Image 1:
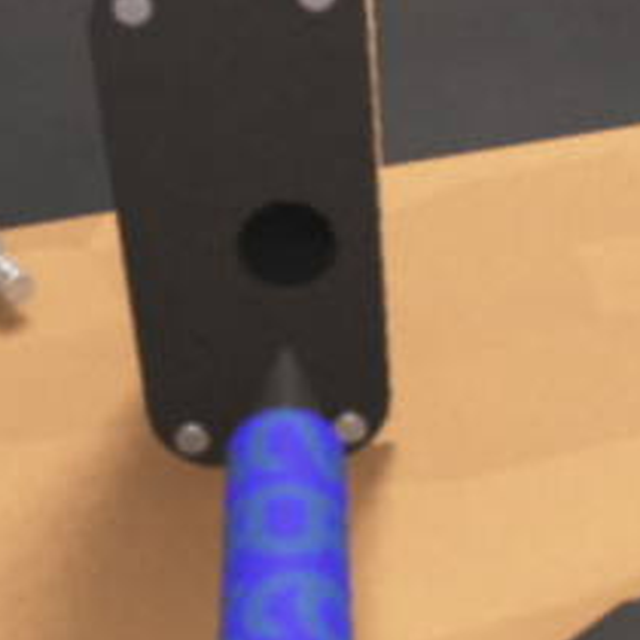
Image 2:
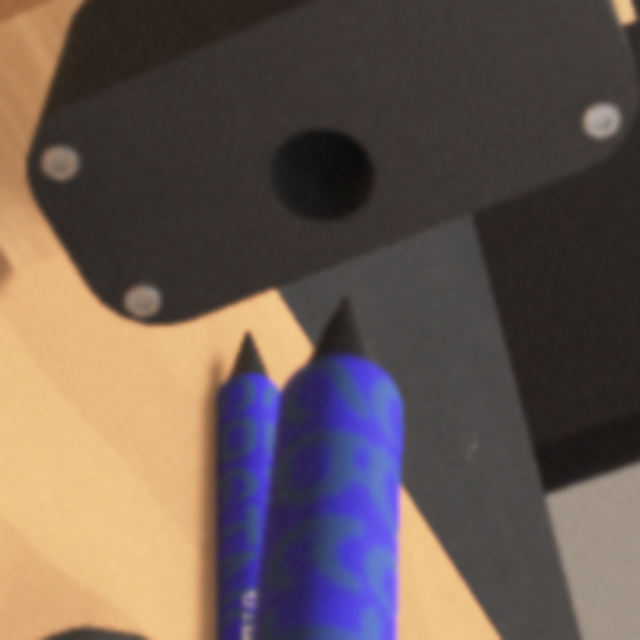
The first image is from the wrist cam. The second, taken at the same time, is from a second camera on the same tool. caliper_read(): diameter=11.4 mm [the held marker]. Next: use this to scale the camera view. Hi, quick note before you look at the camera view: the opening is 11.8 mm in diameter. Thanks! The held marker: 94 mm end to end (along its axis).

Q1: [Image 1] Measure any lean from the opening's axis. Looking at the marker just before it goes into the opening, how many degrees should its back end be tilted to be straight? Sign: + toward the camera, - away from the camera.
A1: +2°
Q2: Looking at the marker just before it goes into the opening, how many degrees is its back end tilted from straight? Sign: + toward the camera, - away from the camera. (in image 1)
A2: -2°
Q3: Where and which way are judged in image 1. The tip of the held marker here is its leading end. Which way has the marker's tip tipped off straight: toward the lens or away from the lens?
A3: Toward the lens, by 2°.
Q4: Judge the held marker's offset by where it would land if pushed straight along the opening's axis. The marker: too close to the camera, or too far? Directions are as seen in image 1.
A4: Too close
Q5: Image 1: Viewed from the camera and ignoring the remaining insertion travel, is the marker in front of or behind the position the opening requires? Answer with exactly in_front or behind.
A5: in_front
